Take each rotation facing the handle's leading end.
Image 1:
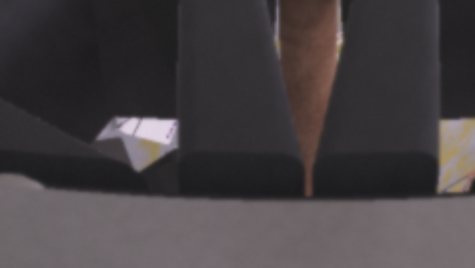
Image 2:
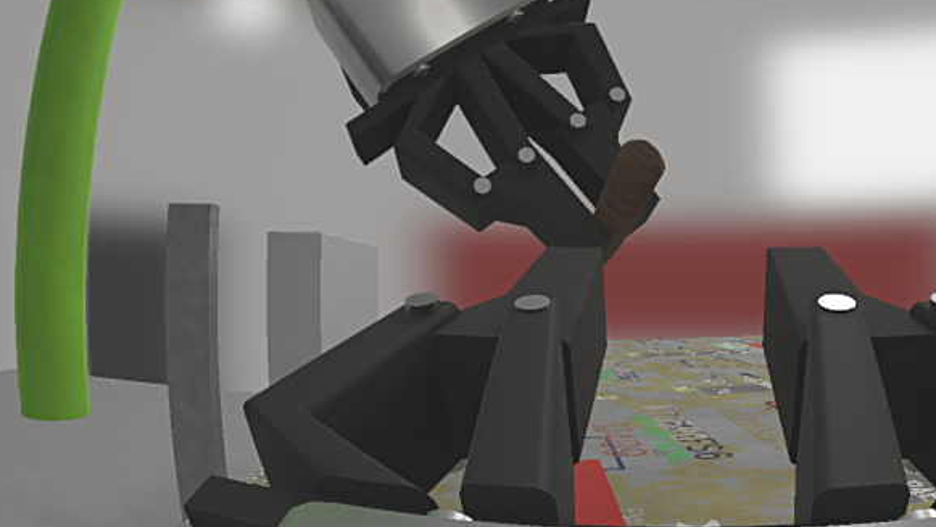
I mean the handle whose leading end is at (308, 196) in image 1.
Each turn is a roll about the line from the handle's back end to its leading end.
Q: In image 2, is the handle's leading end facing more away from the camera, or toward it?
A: Toward
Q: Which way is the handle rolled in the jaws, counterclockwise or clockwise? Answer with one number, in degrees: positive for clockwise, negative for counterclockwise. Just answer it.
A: -8.9
